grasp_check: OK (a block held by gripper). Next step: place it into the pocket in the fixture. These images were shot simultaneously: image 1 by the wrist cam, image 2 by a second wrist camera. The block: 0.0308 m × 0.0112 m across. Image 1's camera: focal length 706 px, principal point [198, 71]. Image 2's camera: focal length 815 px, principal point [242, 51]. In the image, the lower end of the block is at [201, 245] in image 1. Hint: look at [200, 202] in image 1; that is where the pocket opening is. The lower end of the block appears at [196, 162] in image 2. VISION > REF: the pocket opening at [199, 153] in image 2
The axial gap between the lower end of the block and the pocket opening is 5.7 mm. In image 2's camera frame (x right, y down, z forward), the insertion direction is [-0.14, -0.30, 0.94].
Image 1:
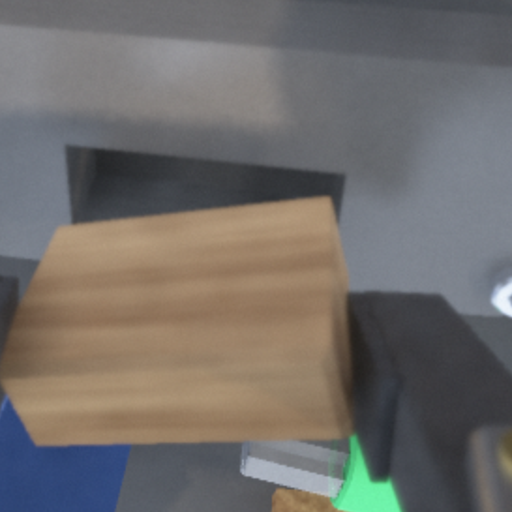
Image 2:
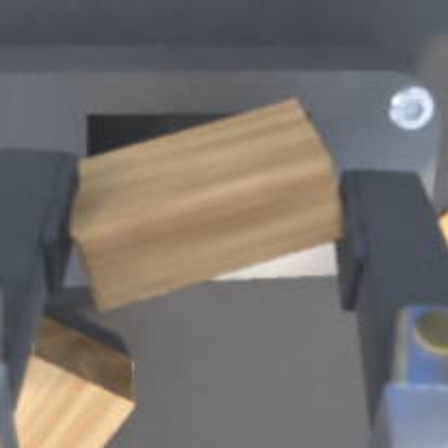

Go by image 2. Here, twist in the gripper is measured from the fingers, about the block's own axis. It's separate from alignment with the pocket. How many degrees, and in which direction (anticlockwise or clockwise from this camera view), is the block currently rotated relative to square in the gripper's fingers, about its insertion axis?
17.9°, anticlockwise
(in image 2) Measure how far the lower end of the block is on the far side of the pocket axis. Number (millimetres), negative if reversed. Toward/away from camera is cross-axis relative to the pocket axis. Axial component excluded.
-1
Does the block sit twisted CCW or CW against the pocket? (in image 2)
It sits twisted 16.4° CCW.
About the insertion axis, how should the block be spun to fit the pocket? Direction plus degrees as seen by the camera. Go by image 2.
CW 16.4°
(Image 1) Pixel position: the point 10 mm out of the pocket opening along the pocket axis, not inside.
[187, 263]
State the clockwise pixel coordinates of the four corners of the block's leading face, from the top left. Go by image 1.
[71, 226], [322, 198], [338, 265], [97, 285]
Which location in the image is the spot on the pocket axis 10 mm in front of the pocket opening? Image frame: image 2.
[206, 184]
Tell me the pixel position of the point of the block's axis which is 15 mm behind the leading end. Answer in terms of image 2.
[209, 215]
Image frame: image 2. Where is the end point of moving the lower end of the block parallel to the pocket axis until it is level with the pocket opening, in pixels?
[193, 145]
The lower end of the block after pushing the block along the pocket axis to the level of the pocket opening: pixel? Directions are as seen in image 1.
[208, 212]
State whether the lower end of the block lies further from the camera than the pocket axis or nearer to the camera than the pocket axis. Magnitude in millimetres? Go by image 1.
Further, 1 mm
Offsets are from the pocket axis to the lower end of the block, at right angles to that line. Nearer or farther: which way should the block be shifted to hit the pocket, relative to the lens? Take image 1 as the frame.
Nearer
